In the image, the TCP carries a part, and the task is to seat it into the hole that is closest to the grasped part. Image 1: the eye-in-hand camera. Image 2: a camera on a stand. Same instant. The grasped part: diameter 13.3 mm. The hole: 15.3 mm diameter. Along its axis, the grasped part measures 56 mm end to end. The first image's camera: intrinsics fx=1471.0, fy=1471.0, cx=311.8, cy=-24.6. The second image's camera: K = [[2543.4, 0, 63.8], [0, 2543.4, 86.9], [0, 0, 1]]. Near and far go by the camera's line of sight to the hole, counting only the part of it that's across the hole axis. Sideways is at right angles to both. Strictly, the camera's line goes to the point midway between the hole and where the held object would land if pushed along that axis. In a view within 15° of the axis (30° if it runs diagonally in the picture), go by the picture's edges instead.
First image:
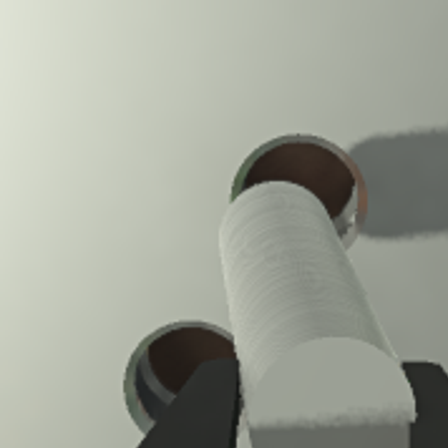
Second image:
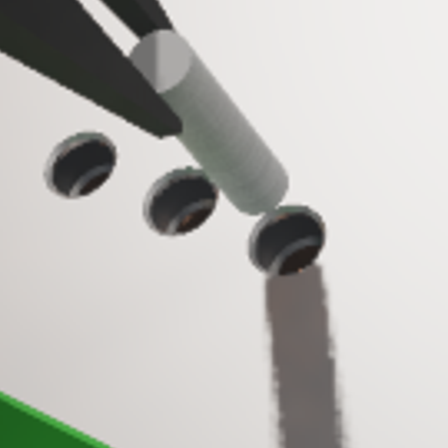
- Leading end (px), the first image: (275, 237)
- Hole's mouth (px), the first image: (299, 202)
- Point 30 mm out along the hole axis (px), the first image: (294, 264)
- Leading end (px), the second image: (258, 186)
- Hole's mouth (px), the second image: (286, 240)
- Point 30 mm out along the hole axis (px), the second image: (239, 165)
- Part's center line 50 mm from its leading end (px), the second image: (170, 76)
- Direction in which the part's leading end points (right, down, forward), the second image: [0.39, 0.45, 0.80]
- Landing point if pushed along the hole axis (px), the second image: (286, 230)
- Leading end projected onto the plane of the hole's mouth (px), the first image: (280, 202)
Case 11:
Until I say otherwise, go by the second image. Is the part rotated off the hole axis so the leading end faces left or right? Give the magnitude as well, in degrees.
Right, 3 deg
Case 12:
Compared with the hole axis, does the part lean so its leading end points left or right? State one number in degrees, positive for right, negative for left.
3
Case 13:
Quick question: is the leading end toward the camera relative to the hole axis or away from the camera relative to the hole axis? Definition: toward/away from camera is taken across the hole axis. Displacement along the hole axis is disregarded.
Away
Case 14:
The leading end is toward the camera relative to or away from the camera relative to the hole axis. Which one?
Away
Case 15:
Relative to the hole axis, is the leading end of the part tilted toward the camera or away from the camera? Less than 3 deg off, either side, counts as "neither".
Away
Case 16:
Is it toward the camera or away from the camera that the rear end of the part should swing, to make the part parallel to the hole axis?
Away
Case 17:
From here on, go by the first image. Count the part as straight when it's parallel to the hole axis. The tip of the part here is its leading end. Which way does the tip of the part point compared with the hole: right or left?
Left
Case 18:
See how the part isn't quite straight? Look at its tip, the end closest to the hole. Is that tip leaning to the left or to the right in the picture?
Left
